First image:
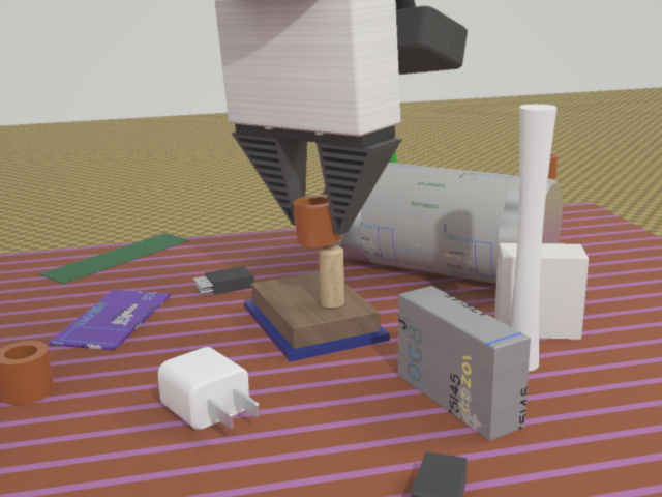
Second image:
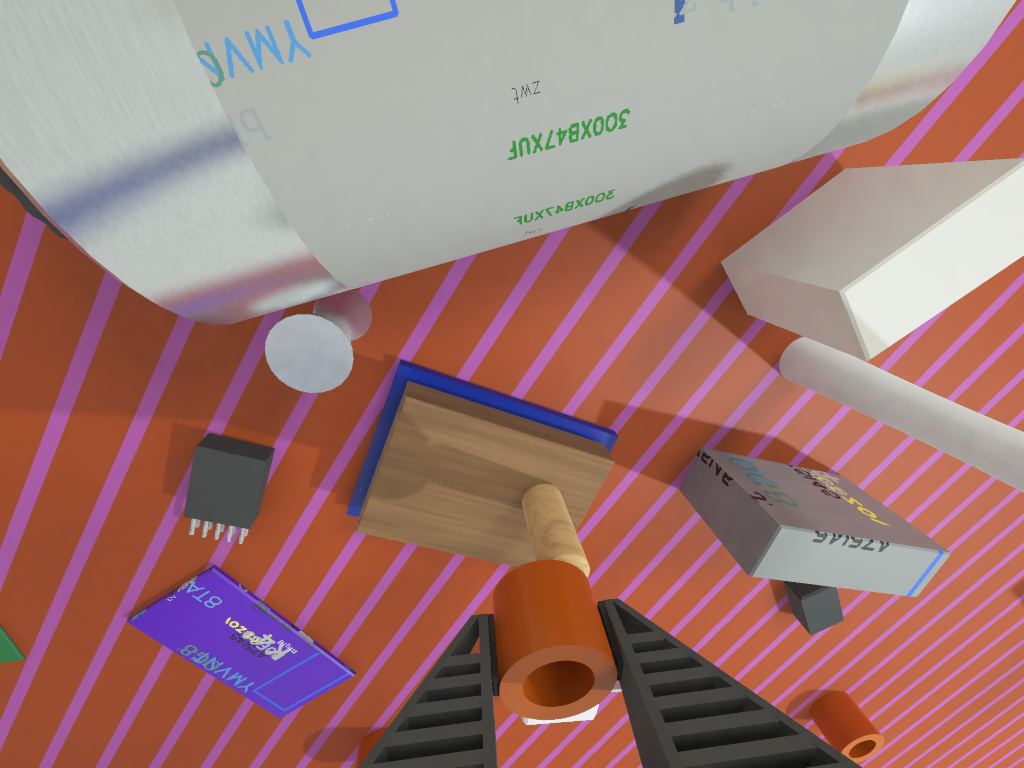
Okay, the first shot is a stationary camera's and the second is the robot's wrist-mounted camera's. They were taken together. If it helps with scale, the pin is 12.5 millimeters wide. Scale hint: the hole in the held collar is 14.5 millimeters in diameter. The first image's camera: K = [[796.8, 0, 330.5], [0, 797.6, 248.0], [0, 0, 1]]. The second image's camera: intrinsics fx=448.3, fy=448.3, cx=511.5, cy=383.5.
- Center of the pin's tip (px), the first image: (331, 247)
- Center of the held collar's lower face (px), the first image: (319, 239)
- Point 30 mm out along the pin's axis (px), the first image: (329, 190)
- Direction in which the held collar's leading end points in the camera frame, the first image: [0.07, 0.94, 0.33]
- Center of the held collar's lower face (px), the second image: (541, 595)
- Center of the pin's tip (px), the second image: (567, 578)
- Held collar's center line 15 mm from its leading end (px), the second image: (553, 656)
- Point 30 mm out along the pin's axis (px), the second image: (608, 705)
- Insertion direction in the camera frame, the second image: [-0.14, -0.39, 0.91]
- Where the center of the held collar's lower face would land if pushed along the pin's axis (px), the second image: (539, 585)
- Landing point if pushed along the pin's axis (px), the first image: (319, 245)

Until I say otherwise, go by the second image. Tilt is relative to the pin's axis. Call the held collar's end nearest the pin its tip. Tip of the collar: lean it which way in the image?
Left

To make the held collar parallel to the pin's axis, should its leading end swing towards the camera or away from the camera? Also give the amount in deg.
1° away

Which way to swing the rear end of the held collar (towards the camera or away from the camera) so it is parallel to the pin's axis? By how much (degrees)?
1° towards

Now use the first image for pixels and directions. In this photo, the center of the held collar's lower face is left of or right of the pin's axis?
Left

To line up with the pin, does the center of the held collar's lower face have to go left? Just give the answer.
No
